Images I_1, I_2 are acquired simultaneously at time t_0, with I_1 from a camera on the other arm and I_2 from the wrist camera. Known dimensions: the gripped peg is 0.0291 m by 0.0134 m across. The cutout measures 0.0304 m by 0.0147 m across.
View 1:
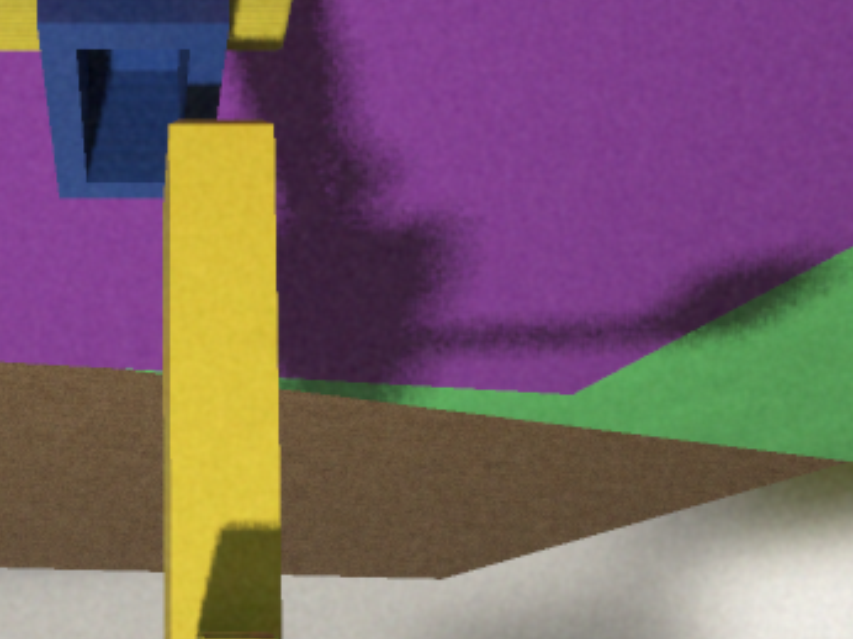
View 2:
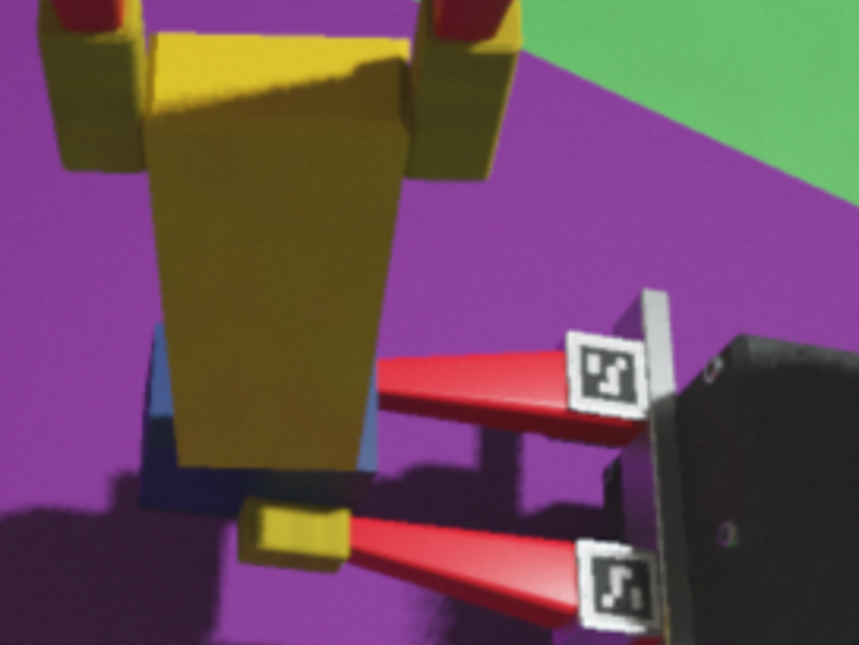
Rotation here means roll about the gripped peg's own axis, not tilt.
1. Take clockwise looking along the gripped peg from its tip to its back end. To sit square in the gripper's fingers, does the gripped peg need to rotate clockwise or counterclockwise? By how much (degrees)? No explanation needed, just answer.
0°
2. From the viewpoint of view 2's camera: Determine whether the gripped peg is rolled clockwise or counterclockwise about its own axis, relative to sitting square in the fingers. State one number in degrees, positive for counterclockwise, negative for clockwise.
0
